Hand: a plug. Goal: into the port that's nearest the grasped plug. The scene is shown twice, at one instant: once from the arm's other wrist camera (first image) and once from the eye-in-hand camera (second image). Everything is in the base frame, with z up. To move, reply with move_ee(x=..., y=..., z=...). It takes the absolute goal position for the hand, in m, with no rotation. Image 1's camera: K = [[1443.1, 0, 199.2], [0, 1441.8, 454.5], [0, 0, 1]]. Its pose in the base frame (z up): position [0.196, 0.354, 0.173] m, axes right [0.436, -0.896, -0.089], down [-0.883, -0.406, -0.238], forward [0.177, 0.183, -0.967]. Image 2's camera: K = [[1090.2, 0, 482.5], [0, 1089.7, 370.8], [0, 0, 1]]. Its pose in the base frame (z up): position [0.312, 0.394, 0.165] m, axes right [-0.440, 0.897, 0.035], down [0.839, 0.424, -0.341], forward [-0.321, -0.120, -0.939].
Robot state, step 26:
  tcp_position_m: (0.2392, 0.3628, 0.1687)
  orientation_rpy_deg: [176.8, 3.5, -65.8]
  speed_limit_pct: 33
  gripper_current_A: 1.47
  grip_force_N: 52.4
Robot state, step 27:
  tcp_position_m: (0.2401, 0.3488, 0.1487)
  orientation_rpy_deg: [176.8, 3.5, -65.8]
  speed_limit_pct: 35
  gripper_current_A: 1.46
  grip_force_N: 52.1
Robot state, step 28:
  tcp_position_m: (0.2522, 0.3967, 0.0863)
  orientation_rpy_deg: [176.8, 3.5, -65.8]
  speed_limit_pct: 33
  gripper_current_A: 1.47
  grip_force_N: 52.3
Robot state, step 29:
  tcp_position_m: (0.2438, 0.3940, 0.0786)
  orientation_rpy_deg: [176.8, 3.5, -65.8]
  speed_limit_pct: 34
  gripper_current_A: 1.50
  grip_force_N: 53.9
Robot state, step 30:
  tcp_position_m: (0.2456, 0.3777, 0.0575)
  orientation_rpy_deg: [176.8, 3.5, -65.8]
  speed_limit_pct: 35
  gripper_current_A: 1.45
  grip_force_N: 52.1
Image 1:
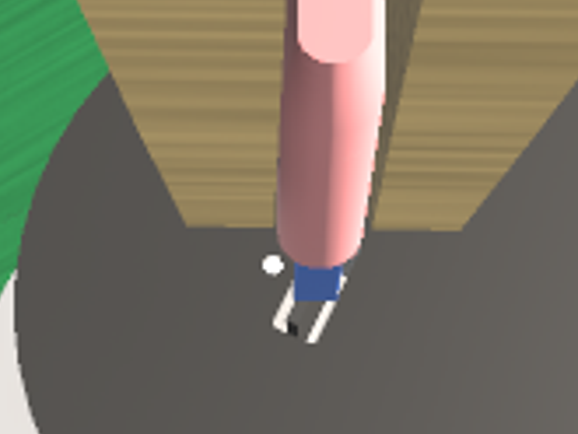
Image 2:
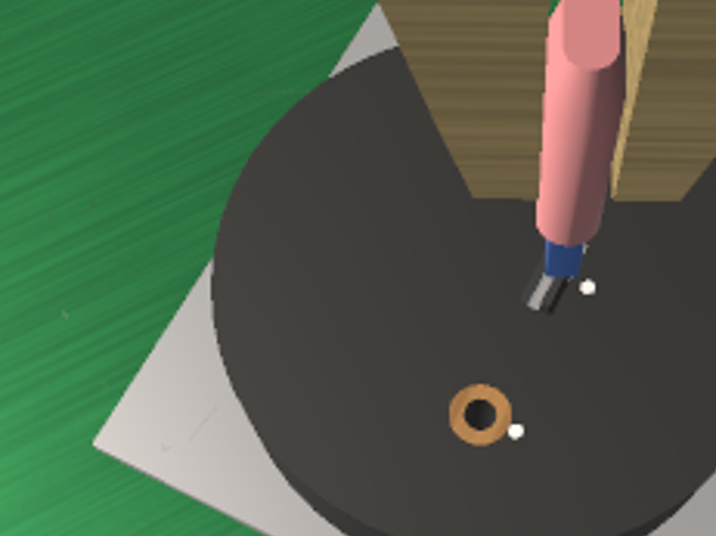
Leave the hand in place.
move_ee(x=0.2456, y=0.3777, z=0.0575)
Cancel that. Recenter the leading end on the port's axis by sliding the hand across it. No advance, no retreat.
move_ee(x=0.2456, y=0.3777, z=0.0575)
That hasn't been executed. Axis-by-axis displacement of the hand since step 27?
(0.0055, 0.0289, -0.0912)
